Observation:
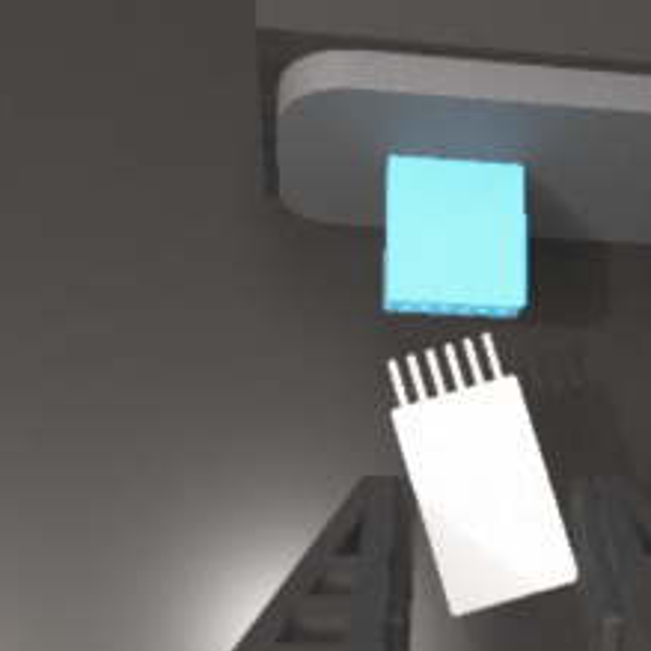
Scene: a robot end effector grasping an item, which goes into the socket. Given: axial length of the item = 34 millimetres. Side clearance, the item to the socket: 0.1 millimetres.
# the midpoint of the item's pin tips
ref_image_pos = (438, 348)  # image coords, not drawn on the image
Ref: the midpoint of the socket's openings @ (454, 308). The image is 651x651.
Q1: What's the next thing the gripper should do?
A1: Tilt the item's tail end 17° left, pivoting on its tip. Roll it 9° clockwise, as seen from its tail end. Shift the item 2 mm right. Then guide it straight in.
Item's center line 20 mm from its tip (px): (483, 494)
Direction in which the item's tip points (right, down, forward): [-0.29, -0.95, 0.14]
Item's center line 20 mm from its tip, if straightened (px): (438, 500)
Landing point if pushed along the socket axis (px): (438, 308)
